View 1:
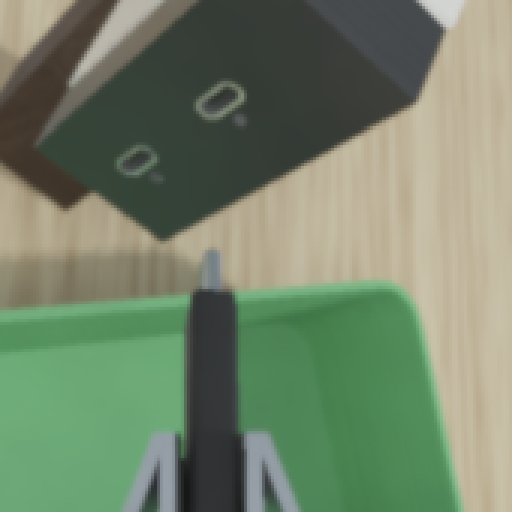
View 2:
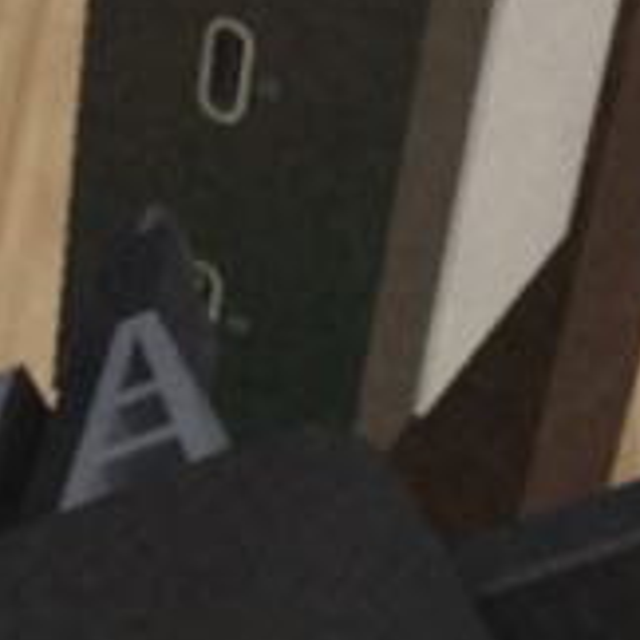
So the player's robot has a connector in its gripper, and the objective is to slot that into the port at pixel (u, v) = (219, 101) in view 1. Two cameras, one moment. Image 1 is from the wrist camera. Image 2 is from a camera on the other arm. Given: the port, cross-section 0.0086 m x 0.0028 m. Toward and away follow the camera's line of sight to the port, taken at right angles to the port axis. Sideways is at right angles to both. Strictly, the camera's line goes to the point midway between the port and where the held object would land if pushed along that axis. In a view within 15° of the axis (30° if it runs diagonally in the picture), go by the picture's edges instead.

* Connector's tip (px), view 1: [209, 263]
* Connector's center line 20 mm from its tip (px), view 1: [210, 400]
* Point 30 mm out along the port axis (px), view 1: [135, 261]
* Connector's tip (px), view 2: [174, 249]
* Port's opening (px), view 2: [225, 70]
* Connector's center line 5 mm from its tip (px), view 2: [165, 281]
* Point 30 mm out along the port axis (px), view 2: [40, 274]
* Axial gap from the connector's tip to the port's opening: 0.0249 m
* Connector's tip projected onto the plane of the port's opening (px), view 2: [325, 78]
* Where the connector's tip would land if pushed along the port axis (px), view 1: [273, 131]

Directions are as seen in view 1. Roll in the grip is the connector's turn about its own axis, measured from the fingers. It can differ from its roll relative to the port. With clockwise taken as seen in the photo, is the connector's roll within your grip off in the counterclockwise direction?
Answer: No

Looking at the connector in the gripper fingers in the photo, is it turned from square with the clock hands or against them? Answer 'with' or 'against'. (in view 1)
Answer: with

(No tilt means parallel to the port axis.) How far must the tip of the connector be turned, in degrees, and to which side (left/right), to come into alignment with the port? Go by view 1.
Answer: 22 degrees, right

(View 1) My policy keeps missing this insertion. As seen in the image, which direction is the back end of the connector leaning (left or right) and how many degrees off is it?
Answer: Right, 22 degrees

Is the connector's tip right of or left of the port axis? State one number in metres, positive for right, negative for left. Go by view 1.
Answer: 0.0090

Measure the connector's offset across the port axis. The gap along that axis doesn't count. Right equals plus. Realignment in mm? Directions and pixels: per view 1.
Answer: -9.0 mm

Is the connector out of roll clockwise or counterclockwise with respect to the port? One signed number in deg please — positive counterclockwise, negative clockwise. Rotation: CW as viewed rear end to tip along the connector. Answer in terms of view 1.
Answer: 29

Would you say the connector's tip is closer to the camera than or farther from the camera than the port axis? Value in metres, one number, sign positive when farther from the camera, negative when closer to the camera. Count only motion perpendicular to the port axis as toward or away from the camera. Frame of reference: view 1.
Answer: 0.0004

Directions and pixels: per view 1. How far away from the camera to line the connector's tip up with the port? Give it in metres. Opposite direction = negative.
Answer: -0.0004

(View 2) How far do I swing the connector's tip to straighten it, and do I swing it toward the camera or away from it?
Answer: 19°, toward the camera

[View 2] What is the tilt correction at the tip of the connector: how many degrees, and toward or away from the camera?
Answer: 19° toward the camera

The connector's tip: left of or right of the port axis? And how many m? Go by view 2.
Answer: 0.0064 m right

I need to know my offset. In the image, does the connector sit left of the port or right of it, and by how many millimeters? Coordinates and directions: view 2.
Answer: Right of it, 6.4 mm
